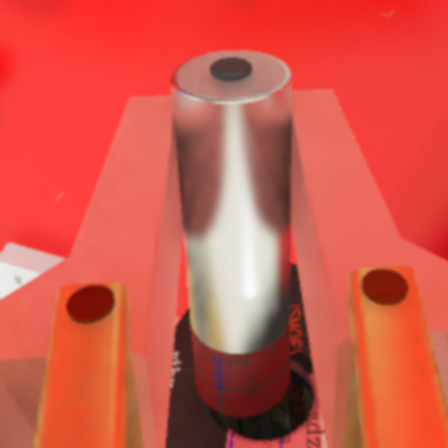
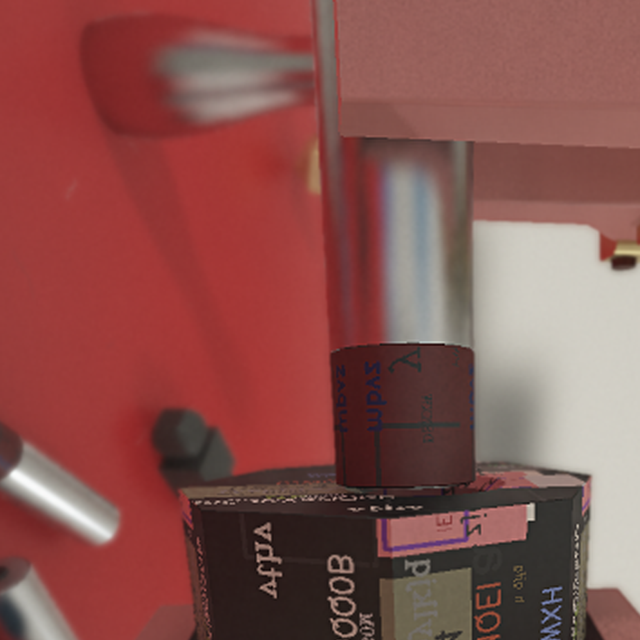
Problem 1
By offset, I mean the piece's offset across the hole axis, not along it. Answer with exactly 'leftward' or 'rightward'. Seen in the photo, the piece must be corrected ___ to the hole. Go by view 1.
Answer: rightward
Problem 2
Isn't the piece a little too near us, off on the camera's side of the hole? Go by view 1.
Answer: No
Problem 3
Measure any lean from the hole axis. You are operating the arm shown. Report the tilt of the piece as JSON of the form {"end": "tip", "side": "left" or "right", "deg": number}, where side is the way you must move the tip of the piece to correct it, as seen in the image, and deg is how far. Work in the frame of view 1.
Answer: {"end": "tip", "side": "right", "deg": 3.4}
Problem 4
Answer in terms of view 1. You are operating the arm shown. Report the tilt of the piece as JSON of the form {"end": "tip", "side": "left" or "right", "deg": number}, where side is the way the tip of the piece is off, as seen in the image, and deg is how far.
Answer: {"end": "tip", "side": "left", "deg": 3.4}
